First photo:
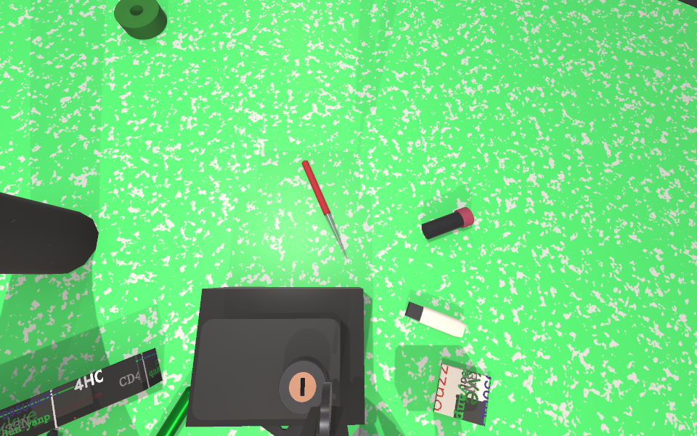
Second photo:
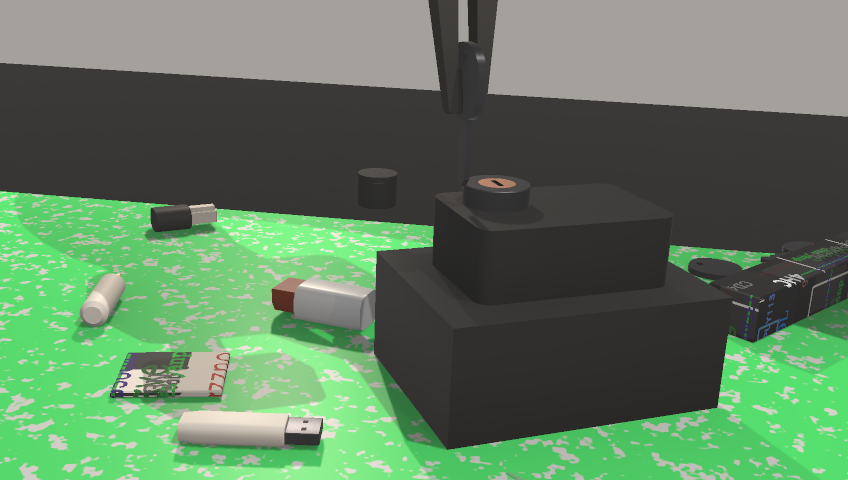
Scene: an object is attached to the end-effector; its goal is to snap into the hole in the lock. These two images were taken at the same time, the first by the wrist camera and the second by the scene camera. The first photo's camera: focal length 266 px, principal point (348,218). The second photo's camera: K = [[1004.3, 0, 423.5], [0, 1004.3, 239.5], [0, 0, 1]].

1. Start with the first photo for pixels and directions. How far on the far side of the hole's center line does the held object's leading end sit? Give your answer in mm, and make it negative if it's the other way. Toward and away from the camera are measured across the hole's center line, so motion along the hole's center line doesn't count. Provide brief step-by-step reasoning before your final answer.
The first photo: leading end at (330,386), hole at (302,386)
The second photo: leading end at (461,184), hole at (497,183)
Let g be the gap along the axis, d the offset away from the first photo's camera, and s the offset to the right in the first photo
s ≈ 14.1 mm
In the first photo it looks -4.8 mm out along the axis: 0.35 g + 0.93 d - 0.11 s = -4.8
In the second photo it looks -1.5 mm out along the axis: 0.97 g + 0.24 d - 0.05 s = -1.5
Solving: g = 0.0 mm, d = -3.5 mm
Answer: -3.5
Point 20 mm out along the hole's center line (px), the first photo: (296,404)
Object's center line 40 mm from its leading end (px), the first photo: (325,426)
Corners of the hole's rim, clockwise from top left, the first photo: (300,377), (305,377), (304,395), (300,395)
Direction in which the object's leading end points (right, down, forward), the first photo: [-0.03, 0.22, 0.97]
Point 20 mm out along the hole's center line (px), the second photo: (500,131)
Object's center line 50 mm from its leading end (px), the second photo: (468,50)
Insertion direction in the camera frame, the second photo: [-0.04, 0.95, 0.31]
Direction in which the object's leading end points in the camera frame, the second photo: [-0.04, 0.95, 0.31]
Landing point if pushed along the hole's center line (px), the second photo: (461,185)
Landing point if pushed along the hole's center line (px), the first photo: (330,386)
